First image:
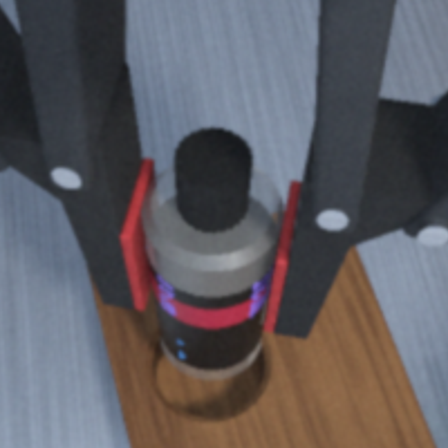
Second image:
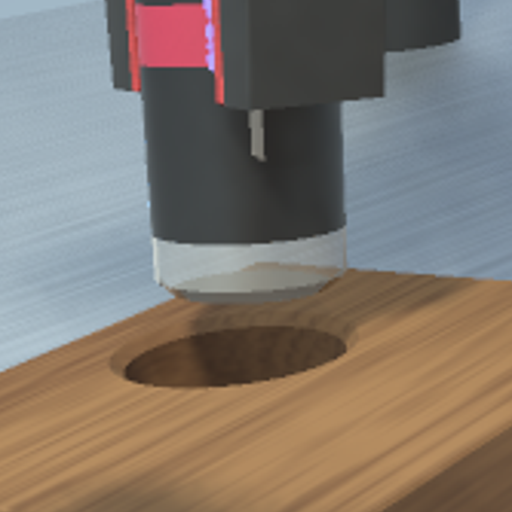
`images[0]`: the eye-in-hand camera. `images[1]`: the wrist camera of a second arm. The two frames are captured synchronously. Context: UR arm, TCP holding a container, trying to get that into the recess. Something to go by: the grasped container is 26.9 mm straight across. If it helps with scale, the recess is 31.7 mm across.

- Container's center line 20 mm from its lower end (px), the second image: [244, 143]
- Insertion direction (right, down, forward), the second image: [0.11, 0.93, 0.34]
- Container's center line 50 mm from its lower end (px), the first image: [212, 222]
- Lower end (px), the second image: [251, 286]
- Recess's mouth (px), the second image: [233, 347]
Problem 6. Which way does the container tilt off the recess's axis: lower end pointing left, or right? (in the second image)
Left
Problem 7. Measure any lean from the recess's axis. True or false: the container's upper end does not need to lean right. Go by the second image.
true
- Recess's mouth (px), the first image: [209, 360]
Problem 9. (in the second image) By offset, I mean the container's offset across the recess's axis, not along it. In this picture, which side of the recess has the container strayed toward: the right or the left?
It has strayed toward the right.
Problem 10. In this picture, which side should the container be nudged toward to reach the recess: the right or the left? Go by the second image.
It should be nudged toward the left.
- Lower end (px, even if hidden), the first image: [211, 336]
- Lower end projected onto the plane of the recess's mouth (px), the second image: [258, 340]
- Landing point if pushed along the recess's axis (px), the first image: [210, 347]
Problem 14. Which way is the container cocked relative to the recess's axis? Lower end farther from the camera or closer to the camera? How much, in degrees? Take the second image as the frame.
Closer, 3°
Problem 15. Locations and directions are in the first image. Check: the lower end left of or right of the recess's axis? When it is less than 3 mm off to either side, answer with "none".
none
